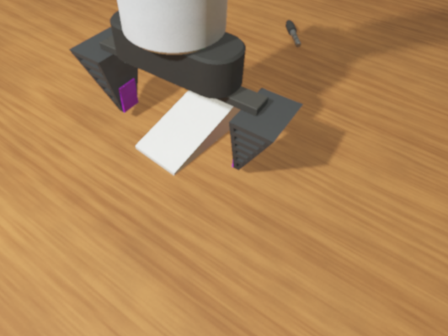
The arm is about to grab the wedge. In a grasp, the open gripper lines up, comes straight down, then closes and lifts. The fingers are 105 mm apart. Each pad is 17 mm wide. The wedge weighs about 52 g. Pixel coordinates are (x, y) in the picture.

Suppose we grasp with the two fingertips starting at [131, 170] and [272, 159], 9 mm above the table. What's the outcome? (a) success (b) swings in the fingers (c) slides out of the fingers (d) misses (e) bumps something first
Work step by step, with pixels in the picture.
Way in: clear.
Between the pads: nothing. They close 2 mm short of it.
Answer: d
